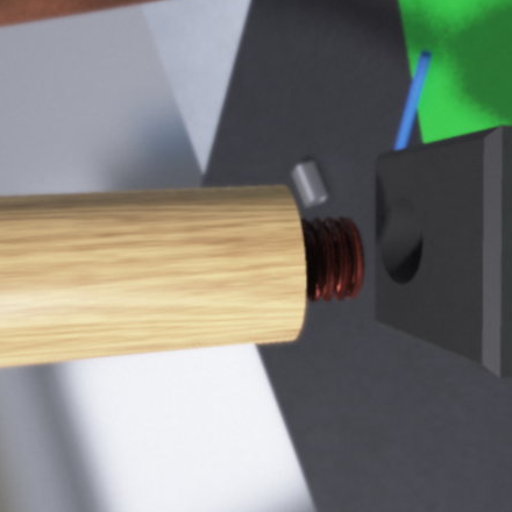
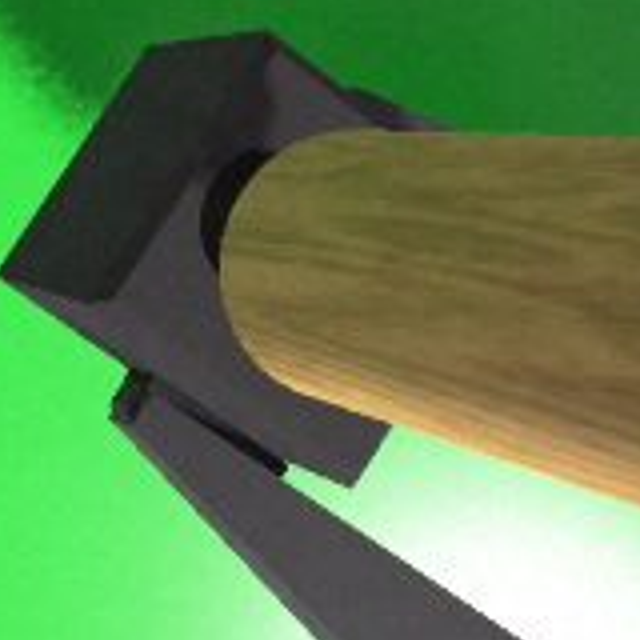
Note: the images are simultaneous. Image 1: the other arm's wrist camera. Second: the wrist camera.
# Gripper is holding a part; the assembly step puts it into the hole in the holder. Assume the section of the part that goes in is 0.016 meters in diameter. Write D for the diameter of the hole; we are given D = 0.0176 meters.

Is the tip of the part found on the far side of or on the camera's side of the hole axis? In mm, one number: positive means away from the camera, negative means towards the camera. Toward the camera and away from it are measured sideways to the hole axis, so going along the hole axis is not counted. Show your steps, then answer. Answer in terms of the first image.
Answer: The first image: tip at [350, 257], hole at [399, 240]
The second image: tip at [306, 258], hole at [270, 222]
Let g be the gap along the axis, d the offset away from the first image's camera, and s the offset downward in the first image
s ≈ 3.2 mm
In the first image it looks 9.3 mm out along the axis: 0.88 g + 0.48 d - 0.01 s = 9.3
In the second image it looks 4.4 mm out along the axis: 0.39 g - 0.84 d - 0.37 s = 4.4
Solving: g = 11.4 mm, d = -1.4 mm
=> -1.4

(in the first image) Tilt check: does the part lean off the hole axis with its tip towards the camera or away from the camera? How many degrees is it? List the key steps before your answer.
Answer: Tip at [350, 257]
50 mm back along its center line: [61, 276]
If it were straight, that would be at [58, 268]
The difference has a component of 1.9 px away from the camera
At about 0.66 px/mm, that's 1.9 / 0.66 = 2.9 mm
Its back end leans asin(2.9 / 50) = 3° that way, so its tip points towards the camera
=> towards, 3°

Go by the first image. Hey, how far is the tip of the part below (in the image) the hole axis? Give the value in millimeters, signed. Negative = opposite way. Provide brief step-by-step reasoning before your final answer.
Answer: Tip at [350, 257], hole at [399, 240]
Gap along the axis ≈ 11.4 mm
Pushed straight in, it lands at [403, 256]
Its miss has a component of 16.0 px down in the image
Scale that way ≈ 5.08 px/mm
Offset = 16.0 / 5.08 = 3.1 mm
=> +3.1

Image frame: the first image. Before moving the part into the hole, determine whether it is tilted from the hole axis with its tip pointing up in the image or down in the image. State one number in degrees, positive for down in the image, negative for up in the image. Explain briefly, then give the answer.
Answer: Tip at [350, 257]
50 mm back along its center line: [61, 276]
If it were straight, that would be at [58, 268]
The difference has a component of 8.9 px down in the image
At about 6.26 px/mm, that's 8.9 / 6.26 = 1.4 mm
Its back end leans asin(1.4 / 50) = 2° that way, so its tip points up in the image
=> -2

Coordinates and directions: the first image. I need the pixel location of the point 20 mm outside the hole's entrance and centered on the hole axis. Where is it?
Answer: [303, 242]

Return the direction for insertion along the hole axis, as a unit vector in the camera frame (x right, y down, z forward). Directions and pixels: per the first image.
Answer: [0.94, -0.02, 0.34]

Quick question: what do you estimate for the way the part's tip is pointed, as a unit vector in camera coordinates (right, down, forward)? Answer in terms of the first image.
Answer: [0.96, -0.05, 0.28]

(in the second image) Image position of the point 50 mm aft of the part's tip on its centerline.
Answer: [513, 295]

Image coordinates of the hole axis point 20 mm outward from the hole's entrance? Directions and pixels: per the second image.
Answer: [344, 231]

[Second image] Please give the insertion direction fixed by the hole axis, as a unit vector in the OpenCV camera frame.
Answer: [-0.27, -0.08, 0.96]

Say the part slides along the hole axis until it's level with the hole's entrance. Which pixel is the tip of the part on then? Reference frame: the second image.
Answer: [266, 252]

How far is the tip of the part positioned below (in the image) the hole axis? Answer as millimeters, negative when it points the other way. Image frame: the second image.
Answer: +3.4
